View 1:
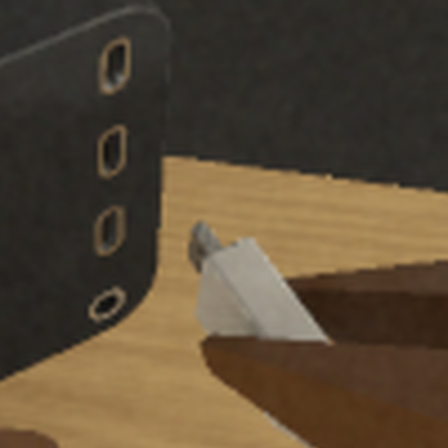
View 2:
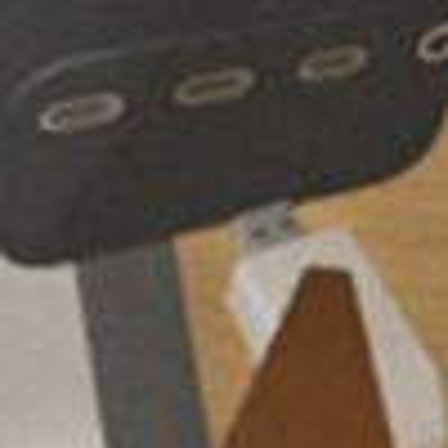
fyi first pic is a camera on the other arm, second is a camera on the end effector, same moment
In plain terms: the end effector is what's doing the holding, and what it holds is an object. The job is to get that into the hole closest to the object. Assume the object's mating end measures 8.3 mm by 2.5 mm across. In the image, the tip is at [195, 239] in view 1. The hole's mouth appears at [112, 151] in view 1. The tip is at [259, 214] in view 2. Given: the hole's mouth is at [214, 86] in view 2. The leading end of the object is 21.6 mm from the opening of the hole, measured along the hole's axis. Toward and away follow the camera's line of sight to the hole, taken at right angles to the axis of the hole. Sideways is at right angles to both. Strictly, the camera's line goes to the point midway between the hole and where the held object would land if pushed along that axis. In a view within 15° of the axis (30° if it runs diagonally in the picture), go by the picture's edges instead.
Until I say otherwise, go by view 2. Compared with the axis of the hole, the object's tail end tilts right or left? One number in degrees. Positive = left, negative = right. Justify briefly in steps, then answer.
Tip at [259, 214]
10 mm back along its center line: [297, 281]
If it were straight, that would be at [292, 281]
The difference has a component of 4.5 px right
At about 8.88 px/mm, that's 4.5 / 8.88 = 0.5 mm
Its tail end leans asin(0.5 / 10) = 3° that way, so its tip points left
Answer: -3
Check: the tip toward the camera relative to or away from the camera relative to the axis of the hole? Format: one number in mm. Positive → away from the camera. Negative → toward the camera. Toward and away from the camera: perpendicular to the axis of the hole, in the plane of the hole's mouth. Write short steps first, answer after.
View 2: tip at [259, 214], hole at [214, 86]
View 1: tip at [195, 239], hole at [112, 151]
Let g be the gap along the axis, d the offset away from view 2's camera, and s the offset to the right in view 2
s ≈ -2.3 mm
In view 2 it looks 16.1 mm out along the axis: 0.78 g + 0.62 d + 0.01 s = 16.1
In view 1 it looks 1.3 mm across the axis (right is positive): -1.0 d = 1.3
Solving: g = 21.7 mm, d = -1.3 mm
Answer: -1.3
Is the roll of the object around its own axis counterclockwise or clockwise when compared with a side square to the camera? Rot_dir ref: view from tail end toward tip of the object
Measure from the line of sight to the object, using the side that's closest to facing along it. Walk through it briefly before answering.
Across its tip, its midline runs from [228, 224] to [288, 204]
Square to the camera, that would run from [229, 232] to [288, 196]
So it's rolled about 27° clockwise
Answer: Clockwise
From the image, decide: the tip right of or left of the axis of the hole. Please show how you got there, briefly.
Tip at [259, 214], hole at [214, 86]
Gap along the axis ≈ 21.6 mm
Pushed straight in, it lands at [196, 89]
Its miss has a component of 17.4 px left
Scale that way ≈ 7.61 px/mm
Offset = 17.4 / 7.61 = 2.3 mm
Answer: Left
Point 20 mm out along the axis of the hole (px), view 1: [187, 244]
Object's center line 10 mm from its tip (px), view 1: [233, 291]
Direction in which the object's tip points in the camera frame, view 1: [-0.48, -0.72, 0.51]
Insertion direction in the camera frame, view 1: [-0.50, -0.67, 0.55]
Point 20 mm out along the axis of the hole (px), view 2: [273, 200]
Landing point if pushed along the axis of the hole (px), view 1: [113, 139]
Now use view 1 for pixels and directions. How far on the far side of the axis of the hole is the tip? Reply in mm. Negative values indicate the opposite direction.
-2.3
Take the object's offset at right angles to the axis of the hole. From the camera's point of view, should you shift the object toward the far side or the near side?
The far side
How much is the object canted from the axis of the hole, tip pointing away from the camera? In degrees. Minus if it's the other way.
-3
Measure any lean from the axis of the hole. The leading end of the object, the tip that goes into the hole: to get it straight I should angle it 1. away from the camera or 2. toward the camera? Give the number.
1
